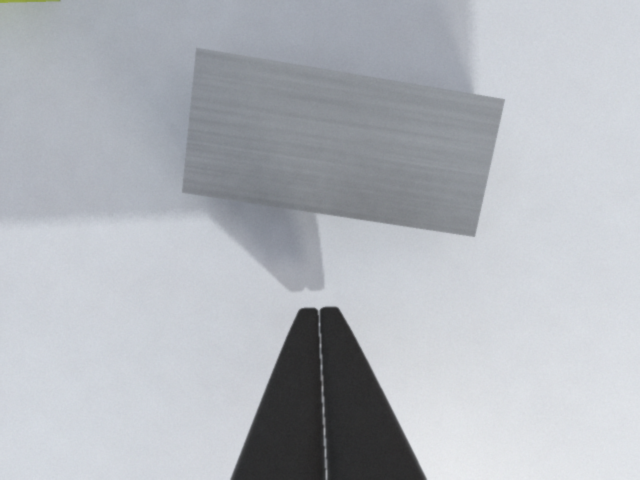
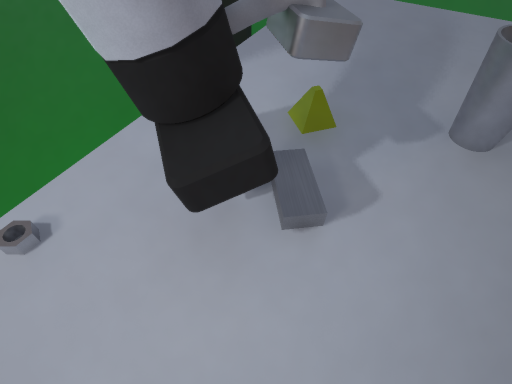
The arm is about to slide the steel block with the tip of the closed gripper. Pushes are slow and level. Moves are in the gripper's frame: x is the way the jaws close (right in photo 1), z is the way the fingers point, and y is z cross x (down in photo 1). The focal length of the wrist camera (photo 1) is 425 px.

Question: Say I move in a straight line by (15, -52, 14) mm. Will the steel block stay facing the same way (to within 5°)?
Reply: No.
